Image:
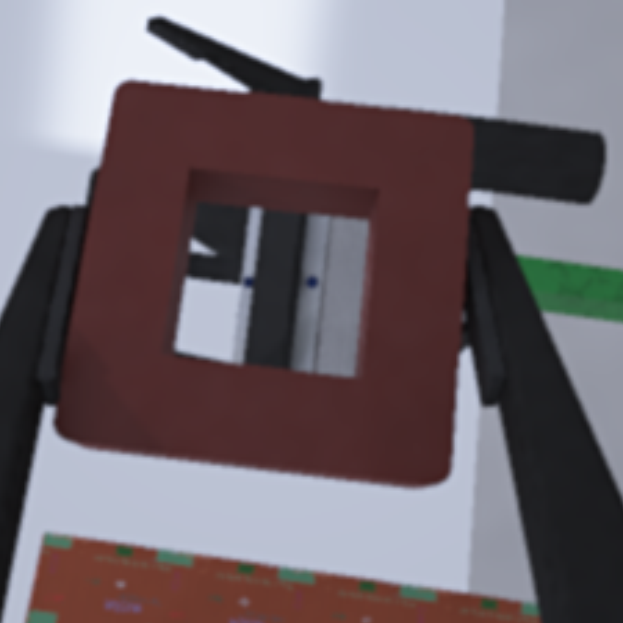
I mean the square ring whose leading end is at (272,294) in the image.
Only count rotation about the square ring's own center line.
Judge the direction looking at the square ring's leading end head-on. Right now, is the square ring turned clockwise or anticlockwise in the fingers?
anticlockwise
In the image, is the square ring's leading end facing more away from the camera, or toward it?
away
